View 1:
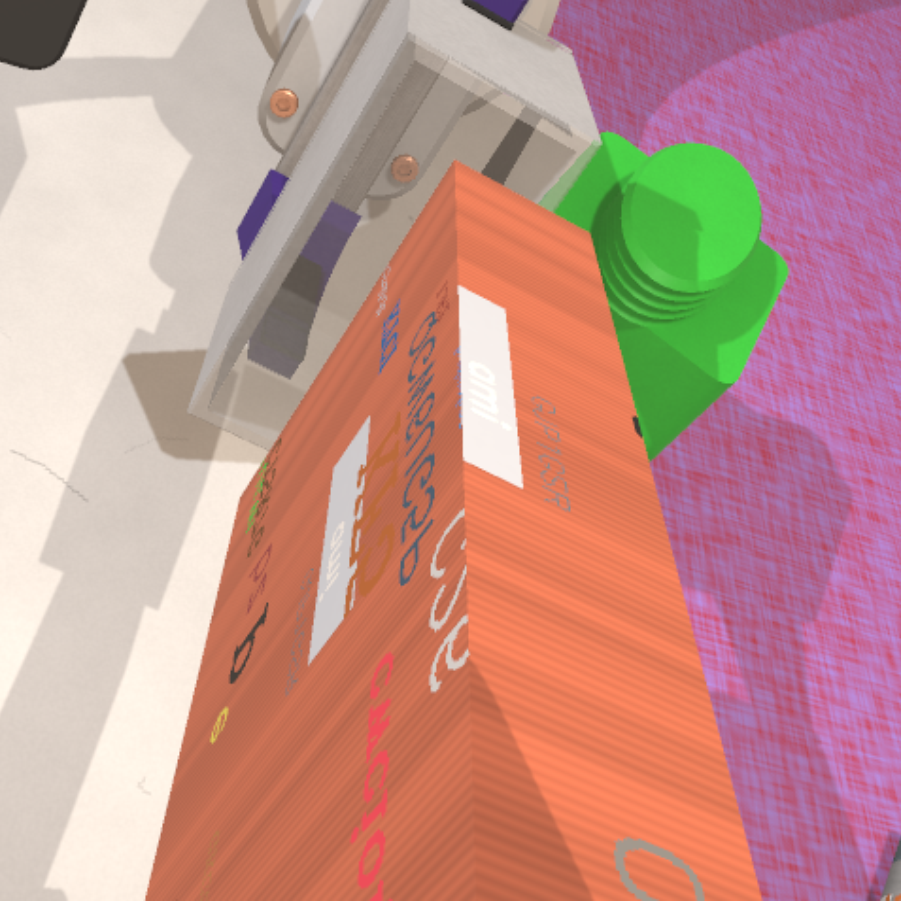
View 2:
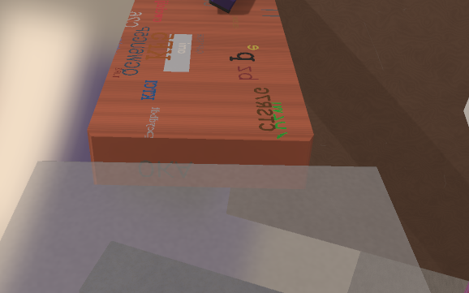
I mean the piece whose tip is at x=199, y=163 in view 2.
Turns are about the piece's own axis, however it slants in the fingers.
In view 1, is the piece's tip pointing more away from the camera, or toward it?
away

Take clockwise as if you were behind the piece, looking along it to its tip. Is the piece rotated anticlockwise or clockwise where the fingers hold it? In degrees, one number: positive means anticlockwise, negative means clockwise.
-28

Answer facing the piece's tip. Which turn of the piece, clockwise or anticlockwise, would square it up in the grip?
clockwise

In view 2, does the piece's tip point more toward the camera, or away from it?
toward

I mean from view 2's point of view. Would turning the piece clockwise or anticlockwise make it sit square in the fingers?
clockwise
